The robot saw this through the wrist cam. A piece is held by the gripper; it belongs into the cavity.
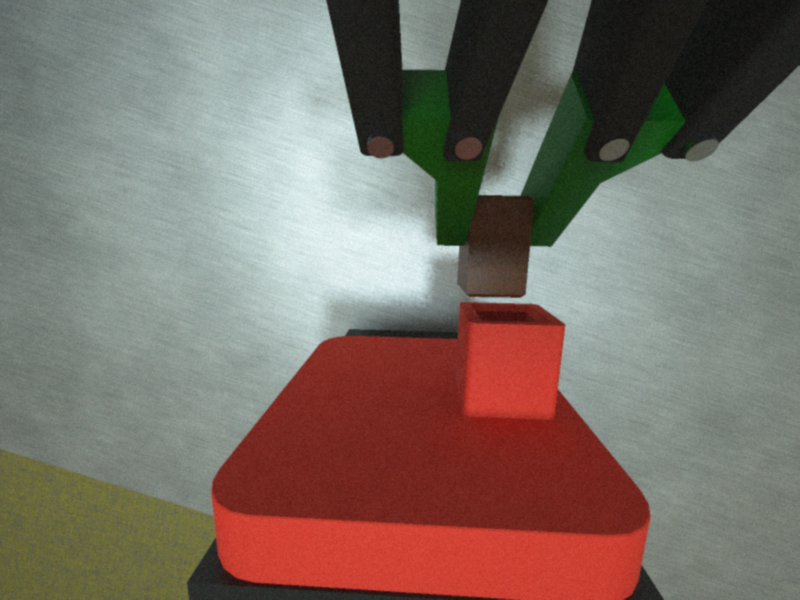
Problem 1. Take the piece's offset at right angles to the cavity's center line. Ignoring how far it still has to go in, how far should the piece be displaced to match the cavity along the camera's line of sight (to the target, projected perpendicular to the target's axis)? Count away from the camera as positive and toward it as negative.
+6.5 mm

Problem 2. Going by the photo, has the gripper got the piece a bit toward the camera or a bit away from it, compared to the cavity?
A bit toward the camera, 6.5 mm.

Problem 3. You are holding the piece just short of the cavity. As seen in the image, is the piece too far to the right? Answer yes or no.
No
